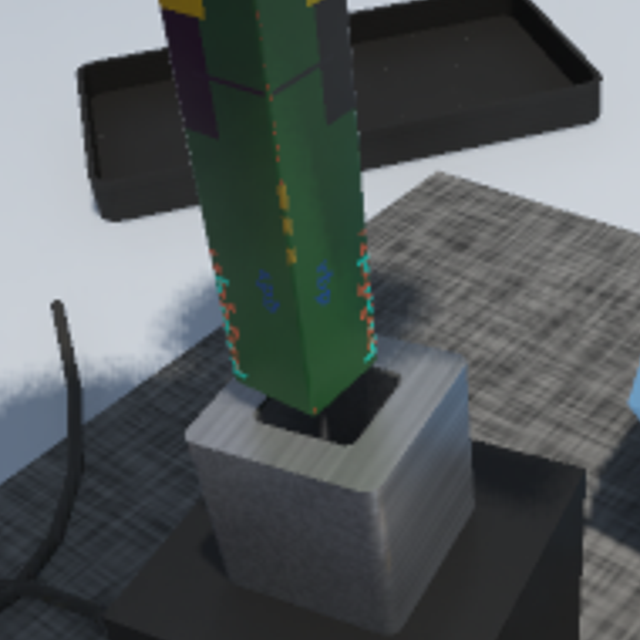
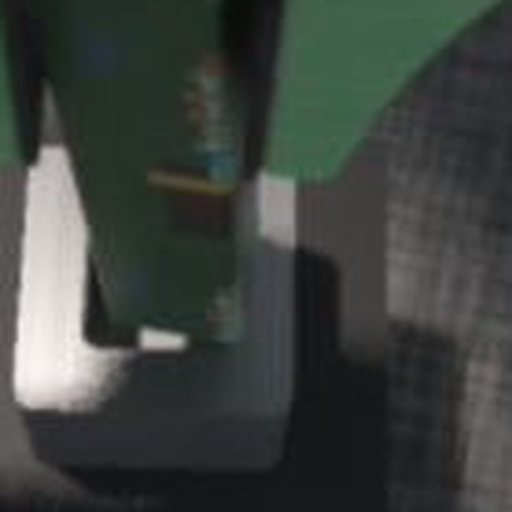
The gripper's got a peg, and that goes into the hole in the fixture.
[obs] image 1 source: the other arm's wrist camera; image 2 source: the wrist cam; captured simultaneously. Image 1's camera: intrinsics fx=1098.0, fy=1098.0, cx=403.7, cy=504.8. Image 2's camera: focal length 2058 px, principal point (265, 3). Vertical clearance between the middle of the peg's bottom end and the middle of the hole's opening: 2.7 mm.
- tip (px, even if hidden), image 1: (307, 374)
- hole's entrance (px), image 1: (328, 396)
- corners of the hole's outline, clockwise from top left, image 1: (307, 352), (403, 375), (351, 445), (251, 418)
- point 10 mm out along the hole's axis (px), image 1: (317, 335)
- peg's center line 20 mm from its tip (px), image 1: (288, 242)
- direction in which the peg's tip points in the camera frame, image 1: [0.05, 0.69, 0.72]
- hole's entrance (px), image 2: (158, 277)
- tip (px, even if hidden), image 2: (186, 273)
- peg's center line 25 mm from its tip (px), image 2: (176, 196)
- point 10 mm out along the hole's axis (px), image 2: (157, 249)
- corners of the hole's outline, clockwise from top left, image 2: (91, 209), (229, 213), (226, 348), (84, 344)
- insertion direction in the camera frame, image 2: [-0.04, 0.41, 0.91]
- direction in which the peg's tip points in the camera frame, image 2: [0.00, 0.41, 0.91]
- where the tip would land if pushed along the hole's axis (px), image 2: (185, 281)
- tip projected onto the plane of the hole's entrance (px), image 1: (310, 390)
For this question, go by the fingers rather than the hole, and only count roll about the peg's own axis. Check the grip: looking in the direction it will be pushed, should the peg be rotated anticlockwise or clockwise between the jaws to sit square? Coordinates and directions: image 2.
It should be rotated anticlockwise between the jaws.
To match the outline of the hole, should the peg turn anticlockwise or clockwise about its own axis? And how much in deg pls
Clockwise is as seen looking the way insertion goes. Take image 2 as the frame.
9.3 degrees anticlockwise
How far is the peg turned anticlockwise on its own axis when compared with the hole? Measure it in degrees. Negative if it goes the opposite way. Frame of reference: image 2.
-9.3
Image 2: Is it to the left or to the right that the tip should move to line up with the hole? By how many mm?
3 mm left
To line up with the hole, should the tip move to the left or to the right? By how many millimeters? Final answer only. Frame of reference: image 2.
3 mm left
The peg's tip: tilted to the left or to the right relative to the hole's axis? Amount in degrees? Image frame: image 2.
2.4 degrees right
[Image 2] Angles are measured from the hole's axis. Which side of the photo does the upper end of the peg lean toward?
The left.
